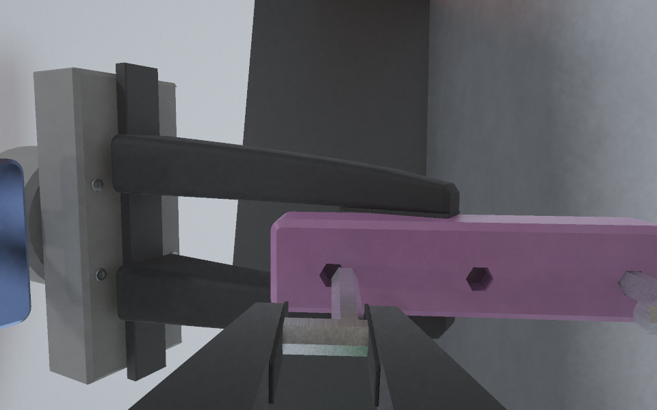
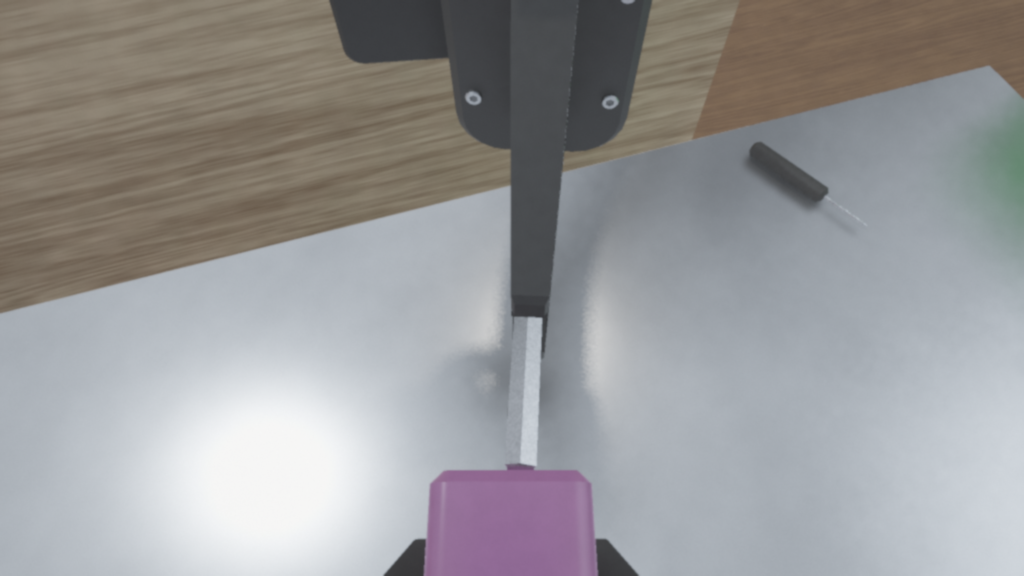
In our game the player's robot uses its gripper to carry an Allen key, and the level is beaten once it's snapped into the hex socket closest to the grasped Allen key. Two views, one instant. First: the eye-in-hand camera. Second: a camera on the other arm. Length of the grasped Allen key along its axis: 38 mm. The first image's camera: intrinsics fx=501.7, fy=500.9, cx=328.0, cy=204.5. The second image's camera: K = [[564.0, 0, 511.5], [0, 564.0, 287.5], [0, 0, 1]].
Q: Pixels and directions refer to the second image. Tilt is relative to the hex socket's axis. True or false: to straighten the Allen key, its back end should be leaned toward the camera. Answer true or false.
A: true
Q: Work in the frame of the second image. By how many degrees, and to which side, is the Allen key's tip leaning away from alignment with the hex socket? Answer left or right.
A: 4 degrees, left
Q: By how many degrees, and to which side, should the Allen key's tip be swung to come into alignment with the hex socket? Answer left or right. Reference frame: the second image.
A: 4 degrees, right
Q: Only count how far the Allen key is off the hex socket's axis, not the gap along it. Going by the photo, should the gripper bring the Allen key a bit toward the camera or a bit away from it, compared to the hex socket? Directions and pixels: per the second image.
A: A bit toward the camera, 3.1 mm.
